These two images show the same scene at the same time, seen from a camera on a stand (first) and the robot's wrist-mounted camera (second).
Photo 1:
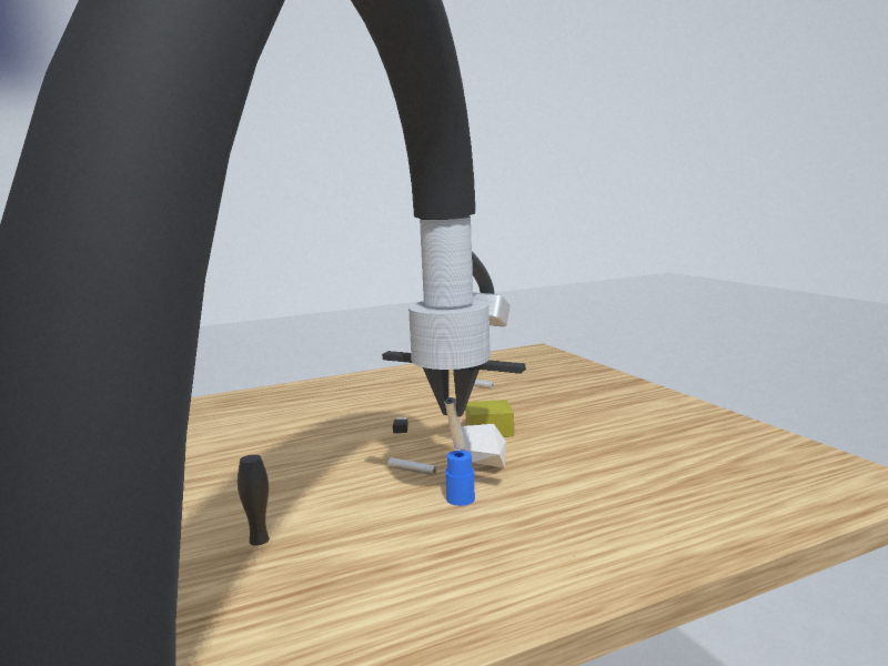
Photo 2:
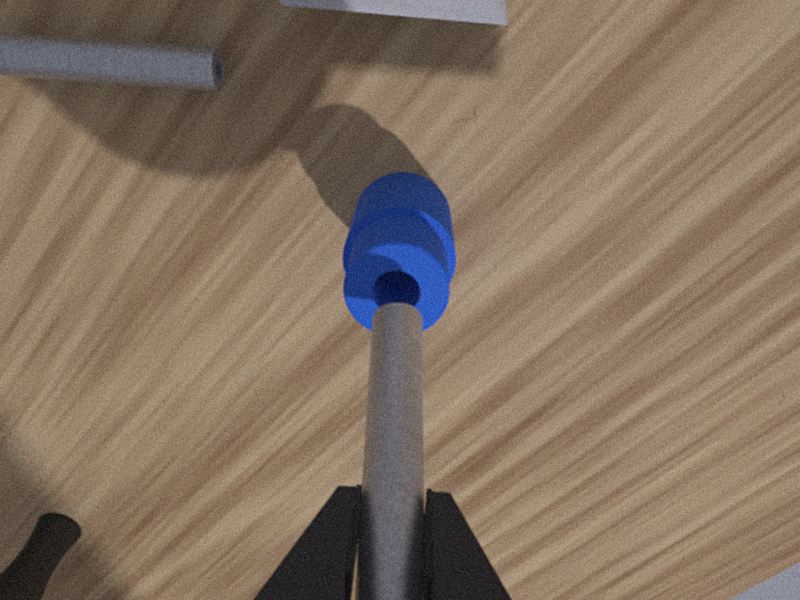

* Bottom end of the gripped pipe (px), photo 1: [459, 445]
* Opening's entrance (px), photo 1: [459, 454]
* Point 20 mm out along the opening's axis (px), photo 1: [458, 434]
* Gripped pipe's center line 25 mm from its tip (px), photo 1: [454, 424]
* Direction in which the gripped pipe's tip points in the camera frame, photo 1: [0.17, 0.83, 0.53]
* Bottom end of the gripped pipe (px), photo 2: [397, 319]
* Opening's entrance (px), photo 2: [396, 292]
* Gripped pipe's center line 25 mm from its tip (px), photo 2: [394, 434]
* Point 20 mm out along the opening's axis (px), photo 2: [391, 343]
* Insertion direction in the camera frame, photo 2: [0.04, -0.46, 0.88]
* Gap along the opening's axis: 0.0093 m
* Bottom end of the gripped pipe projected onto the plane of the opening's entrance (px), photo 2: [399, 297]
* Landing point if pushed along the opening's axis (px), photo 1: [459, 455]
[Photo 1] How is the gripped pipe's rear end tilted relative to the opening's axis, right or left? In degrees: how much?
7.2° left
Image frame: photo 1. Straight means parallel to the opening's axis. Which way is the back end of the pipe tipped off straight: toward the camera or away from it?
The back end is tipped toward the camera.
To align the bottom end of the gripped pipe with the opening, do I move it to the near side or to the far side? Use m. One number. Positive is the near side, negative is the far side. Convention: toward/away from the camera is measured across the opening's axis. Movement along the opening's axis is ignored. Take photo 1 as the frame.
-0.0012
